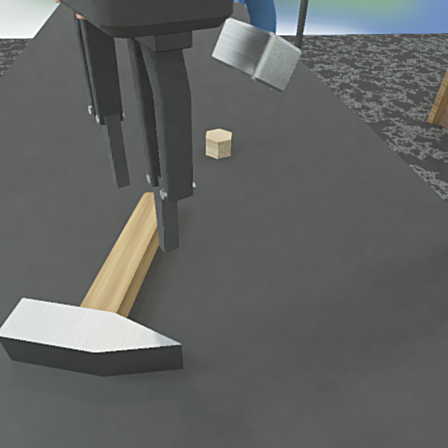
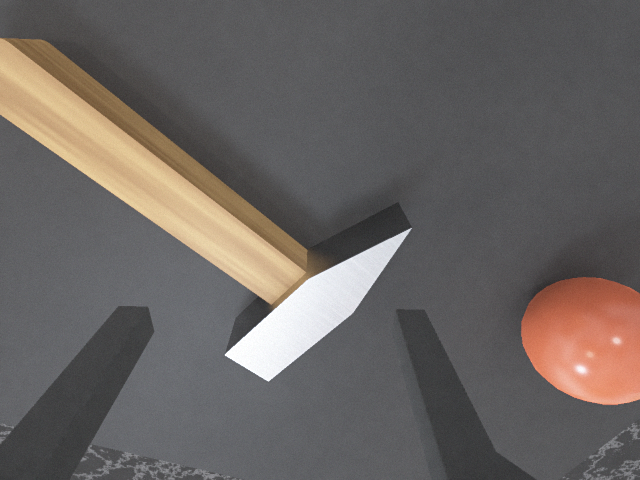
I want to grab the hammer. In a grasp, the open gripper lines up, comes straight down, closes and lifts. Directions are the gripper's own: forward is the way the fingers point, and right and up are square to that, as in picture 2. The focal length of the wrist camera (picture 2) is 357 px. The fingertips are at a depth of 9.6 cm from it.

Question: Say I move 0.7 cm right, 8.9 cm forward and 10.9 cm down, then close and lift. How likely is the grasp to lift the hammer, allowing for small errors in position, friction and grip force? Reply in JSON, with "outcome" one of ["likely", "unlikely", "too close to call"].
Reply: {"outcome": "unlikely"}

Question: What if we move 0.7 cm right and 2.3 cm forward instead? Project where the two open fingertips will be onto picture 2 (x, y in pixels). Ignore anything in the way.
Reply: (202, 273) and (401, 276)

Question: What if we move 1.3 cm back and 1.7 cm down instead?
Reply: (144, 406) and (395, 407)

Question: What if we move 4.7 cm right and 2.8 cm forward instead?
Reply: (325, 266) and (514, 269)

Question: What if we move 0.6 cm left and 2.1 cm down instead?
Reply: (146, 375) and (365, 376)

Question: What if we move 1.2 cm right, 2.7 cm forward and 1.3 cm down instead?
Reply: (222, 297) and (406, 299)

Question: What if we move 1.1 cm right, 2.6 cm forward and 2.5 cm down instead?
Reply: (225, 326) and (402, 327)

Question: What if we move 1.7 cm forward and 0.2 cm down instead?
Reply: (175, 289) and (381, 291)
